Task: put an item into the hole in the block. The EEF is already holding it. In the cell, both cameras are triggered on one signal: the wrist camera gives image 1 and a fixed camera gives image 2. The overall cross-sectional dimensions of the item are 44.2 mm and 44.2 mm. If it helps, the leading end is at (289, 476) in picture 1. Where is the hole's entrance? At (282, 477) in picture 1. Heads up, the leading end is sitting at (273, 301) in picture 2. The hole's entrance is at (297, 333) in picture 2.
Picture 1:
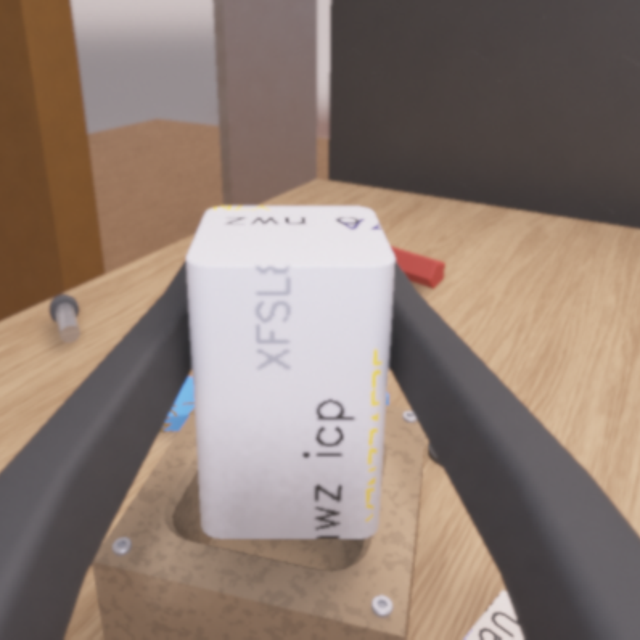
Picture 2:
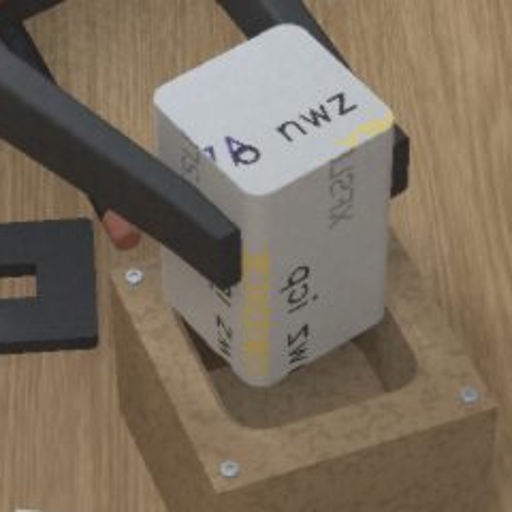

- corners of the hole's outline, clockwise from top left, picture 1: (228, 410), (384, 435), (357, 571), (159, 528)
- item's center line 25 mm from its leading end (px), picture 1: (289, 397)
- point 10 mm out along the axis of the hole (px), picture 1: (281, 449)
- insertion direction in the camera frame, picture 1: [0.01, 0.93, 0.36]
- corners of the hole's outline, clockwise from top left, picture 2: (169, 293), (351, 239), (429, 374), (240, 432)
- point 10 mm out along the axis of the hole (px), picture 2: (297, 307)
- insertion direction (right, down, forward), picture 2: [0.01, 0.62, 0.78]
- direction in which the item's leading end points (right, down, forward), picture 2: [0.00, 0.59, 0.80]
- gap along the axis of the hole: 7 mm
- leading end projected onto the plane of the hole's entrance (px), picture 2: (273, 320)
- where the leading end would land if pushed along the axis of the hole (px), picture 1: (290, 497)

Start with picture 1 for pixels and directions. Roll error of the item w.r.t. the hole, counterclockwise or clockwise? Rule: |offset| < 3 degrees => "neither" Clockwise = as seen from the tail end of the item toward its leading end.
counterclockwise

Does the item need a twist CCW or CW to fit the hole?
It needs a 15° twist CW.

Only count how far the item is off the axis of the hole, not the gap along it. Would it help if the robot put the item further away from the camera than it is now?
Yes

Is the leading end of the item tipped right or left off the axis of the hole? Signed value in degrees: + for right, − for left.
-1

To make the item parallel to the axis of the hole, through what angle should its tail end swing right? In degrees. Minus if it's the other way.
-1

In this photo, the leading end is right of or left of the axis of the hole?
right

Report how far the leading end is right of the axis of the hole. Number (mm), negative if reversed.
2

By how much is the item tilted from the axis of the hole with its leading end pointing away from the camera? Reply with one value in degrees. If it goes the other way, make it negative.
-2

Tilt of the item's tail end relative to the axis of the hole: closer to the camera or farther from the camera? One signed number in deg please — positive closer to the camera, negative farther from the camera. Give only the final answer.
-2
